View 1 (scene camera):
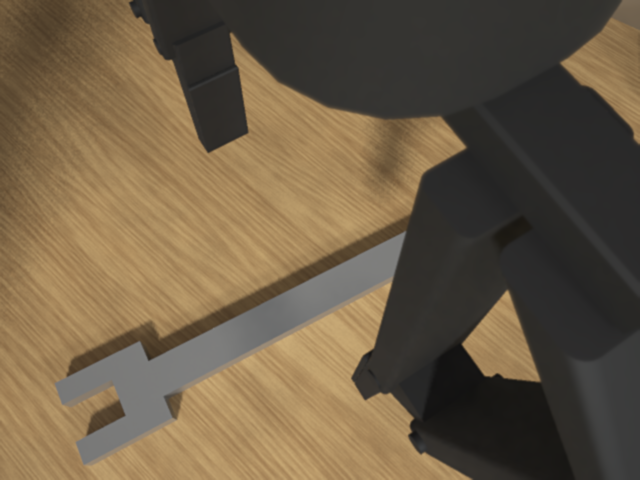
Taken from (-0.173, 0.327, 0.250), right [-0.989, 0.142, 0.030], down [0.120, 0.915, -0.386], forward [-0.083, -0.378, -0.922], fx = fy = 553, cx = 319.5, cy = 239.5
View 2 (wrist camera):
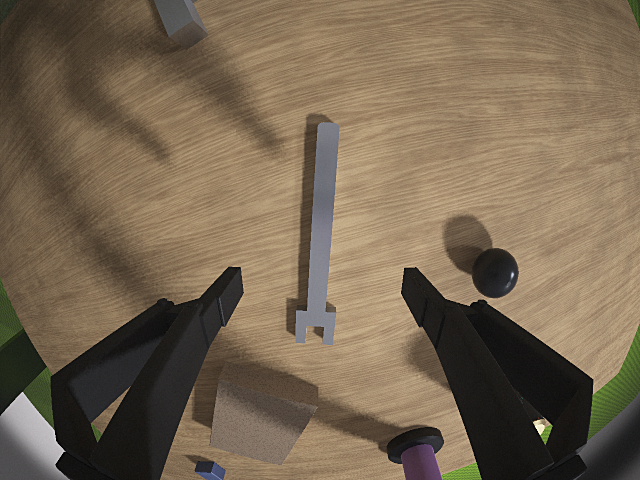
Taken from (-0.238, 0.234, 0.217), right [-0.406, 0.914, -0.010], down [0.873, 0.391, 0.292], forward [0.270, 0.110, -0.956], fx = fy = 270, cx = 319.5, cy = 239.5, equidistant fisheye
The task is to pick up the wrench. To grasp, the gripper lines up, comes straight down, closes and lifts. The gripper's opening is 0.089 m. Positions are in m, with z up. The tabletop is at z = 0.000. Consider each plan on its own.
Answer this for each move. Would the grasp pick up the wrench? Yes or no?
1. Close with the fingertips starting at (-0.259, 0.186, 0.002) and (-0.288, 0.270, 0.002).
No
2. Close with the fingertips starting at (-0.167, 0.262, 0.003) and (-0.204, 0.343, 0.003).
No
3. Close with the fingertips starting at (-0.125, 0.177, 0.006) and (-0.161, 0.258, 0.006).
No
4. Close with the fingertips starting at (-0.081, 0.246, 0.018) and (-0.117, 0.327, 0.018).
No
